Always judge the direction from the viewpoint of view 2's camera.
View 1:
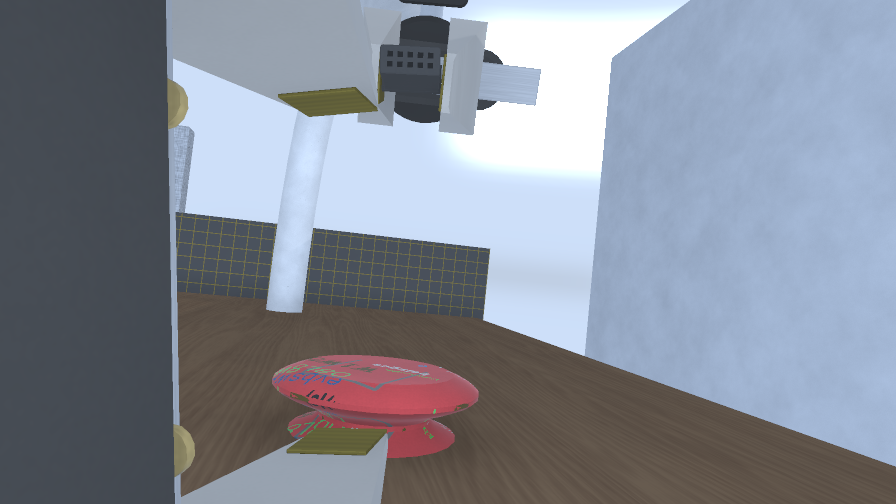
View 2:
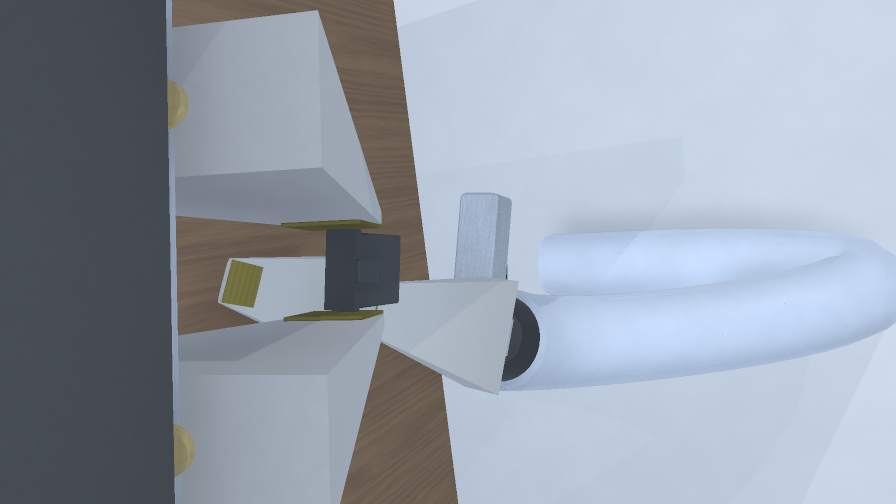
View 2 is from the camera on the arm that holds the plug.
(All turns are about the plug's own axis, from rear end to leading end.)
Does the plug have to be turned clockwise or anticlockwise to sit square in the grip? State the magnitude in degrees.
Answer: 4.0° anticlockwise

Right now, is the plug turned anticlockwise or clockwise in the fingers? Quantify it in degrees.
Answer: 4.0° clockwise
